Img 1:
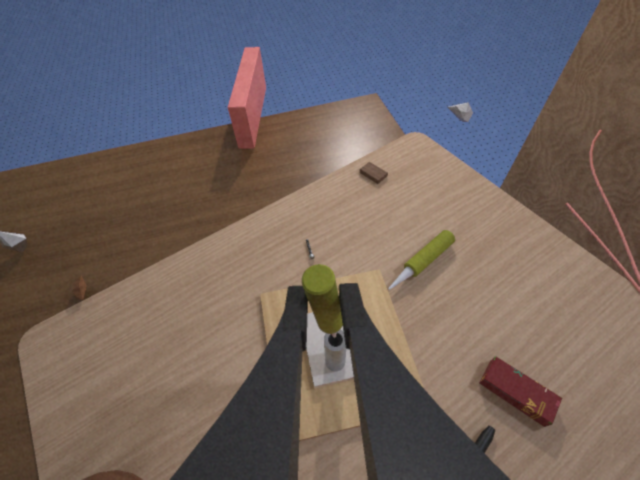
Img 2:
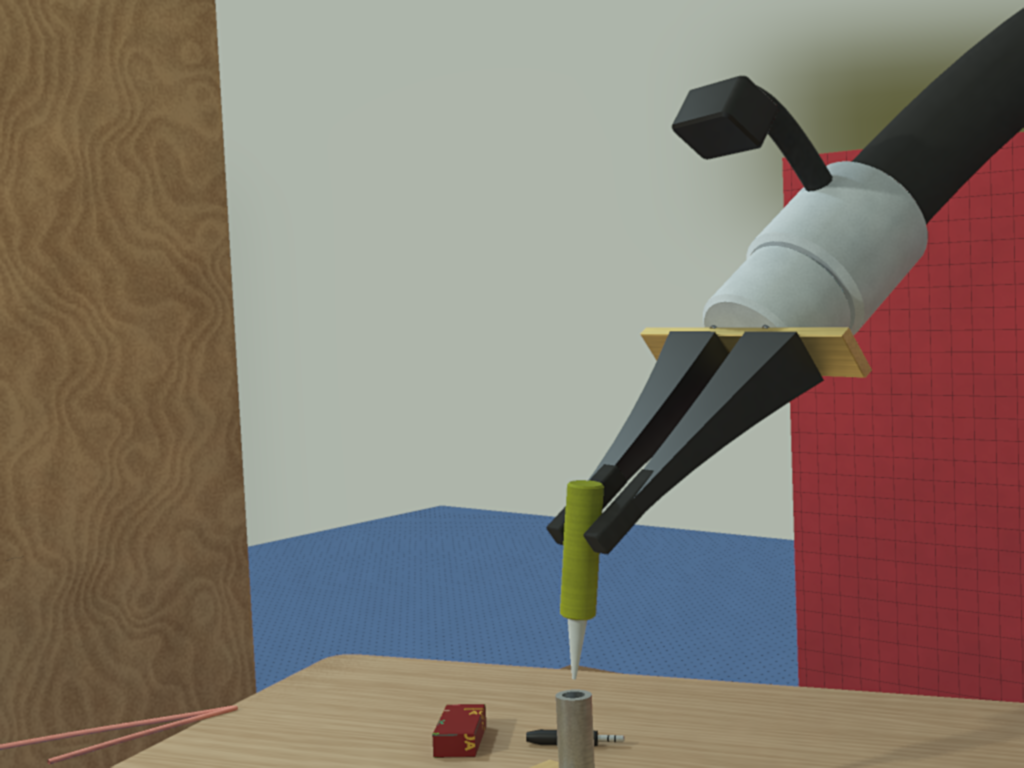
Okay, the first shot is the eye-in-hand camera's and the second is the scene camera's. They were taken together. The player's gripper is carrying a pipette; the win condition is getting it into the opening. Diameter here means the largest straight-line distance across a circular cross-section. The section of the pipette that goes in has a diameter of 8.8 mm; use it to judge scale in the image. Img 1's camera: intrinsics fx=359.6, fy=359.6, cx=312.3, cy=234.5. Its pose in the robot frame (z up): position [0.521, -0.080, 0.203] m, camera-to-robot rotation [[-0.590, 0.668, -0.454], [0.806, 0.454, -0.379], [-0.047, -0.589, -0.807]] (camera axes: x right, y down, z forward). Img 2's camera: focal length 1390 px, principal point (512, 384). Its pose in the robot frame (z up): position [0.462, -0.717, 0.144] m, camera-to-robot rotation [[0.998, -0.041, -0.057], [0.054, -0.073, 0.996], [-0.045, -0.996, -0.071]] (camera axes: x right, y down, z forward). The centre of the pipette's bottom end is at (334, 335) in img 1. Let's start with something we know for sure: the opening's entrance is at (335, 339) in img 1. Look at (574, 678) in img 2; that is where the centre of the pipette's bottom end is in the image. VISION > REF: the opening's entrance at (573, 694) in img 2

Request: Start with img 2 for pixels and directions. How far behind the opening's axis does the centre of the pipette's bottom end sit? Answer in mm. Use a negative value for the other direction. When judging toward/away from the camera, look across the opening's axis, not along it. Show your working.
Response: Img 2: tip at (574, 678), opening at (573, 694)
Img 1: tip at (334, 335), opening at (335, 339)
Let g be the gap along the axis, d the offset away from img 2's camera, and s the offset to the right in img 2
s ≈ 0.5 mm
In img 2 it looks 6.8 mm out along the axis: 0.96 g + 0.29 d = 6.8
In img 1 it looks -0.6 mm across the axis (right is positive): 0.85 d - 0.53 s = -0.6
Solving: g = 7.2 mm, d = -0.4 mm
Final answer: -0.4
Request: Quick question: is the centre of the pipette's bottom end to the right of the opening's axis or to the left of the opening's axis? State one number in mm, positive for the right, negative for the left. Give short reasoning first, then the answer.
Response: Tip at (574, 678), opening at (573, 694)
Gap along the axis ≈ 7.2 mm
Pushed straight in, it lands at (574, 695)
Its miss has a component of 1.2 px to the right
Scale that way ≈ 2.32 px/mm
Offset = 1.2 / 2.32 = 0.5 mm
Final answer: 0.5
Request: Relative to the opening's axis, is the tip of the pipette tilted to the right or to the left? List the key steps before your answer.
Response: Tip at (574, 678)
50 mm back along its center line: (580, 565)
If it were straight, that would be at (569, 564)
The difference has a component of 11.3 px to the right
At about 2.34 px/mm, that's 11.3 / 2.34 = 4.8 mm
Its upper end leans asin(4.8 / 50) = 6° that way, so its tip points to the left
Final answer: left
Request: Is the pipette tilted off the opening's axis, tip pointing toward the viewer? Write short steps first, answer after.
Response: If it were straight, the pipette would be seen about 74° from end-on
It's seen about 71° from end-on
Its upper end leans 74 - 71 = 3° toward the viewer, so its tip points away from the viewer
Final answer: no
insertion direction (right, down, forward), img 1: [0.05, 0.59, 0.81]
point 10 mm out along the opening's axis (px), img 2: (572, 672)
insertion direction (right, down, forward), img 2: [0.05, 1.00, 0.07]
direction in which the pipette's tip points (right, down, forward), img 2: [-0.05, 0.99, 0.12]
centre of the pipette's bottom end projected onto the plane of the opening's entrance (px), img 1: (334, 339)
